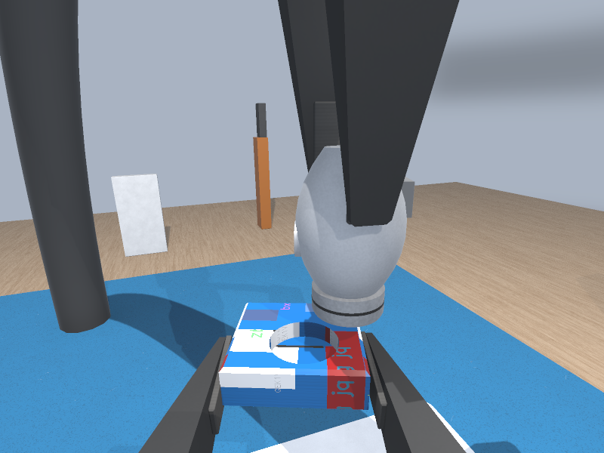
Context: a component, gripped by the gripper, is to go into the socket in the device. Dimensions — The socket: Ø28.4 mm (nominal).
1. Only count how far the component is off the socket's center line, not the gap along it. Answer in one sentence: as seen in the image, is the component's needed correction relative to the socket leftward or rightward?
Its needed correction is leftward.
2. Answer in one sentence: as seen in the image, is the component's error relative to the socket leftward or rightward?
Its error is rightward.
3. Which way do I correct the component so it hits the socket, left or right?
left
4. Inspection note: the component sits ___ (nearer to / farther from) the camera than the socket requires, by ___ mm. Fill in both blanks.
Farther from, 2.7 mm
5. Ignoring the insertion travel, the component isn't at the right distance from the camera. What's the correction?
Bring it closer to the camera.
